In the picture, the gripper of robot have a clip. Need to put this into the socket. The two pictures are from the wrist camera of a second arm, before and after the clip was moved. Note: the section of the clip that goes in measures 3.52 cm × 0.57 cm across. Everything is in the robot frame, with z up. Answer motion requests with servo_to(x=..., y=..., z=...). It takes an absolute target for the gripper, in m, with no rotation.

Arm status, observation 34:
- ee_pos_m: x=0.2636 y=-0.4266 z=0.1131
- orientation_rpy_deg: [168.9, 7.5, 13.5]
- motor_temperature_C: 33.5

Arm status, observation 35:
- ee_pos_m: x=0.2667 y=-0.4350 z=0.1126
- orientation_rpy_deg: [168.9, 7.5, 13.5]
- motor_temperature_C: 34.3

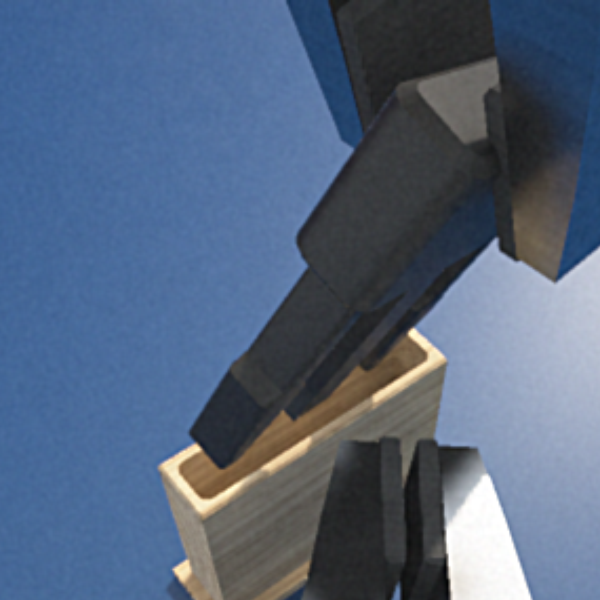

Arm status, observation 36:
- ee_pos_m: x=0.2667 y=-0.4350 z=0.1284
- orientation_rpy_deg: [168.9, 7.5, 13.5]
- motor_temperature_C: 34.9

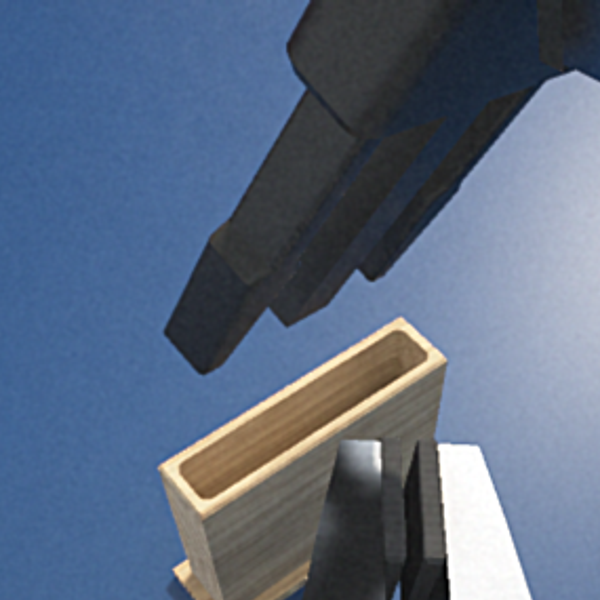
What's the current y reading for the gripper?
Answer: -0.4350

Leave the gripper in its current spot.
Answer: servo_to(x=0.2667, y=-0.4350, z=0.1284)

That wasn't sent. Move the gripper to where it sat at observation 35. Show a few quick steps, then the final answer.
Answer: Now at x=0.2667 y=-0.4350 z=0.1284
Move by x=0.0000 y=0.0000 z=-0.0158
x: 0.2667 + 0.0000 = 0.2667
y: -0.4350 + 0.0000 = -0.4350
z: 0.1284 - 0.0158 = 0.1126
So: servo_to(x=0.2667, y=-0.4350, z=0.1126)
